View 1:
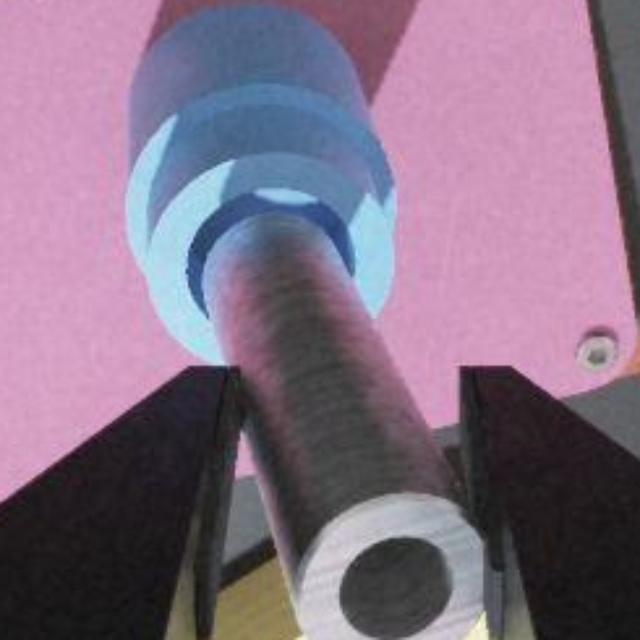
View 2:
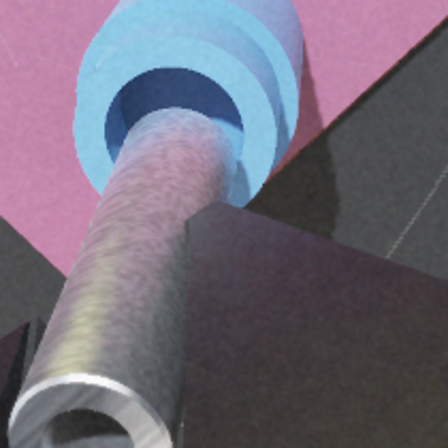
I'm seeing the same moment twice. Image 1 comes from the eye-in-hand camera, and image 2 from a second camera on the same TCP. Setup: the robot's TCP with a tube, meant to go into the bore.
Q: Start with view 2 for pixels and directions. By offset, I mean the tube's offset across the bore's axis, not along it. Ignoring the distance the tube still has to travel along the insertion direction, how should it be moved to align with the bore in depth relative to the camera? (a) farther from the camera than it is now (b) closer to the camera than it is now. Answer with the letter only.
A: b
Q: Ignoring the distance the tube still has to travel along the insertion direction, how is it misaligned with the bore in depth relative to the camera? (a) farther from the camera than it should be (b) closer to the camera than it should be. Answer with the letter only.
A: a
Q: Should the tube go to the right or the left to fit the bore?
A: It should go to the left.
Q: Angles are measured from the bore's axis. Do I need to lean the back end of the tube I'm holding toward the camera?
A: Yes.
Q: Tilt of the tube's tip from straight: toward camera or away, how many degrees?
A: Toward, 6°
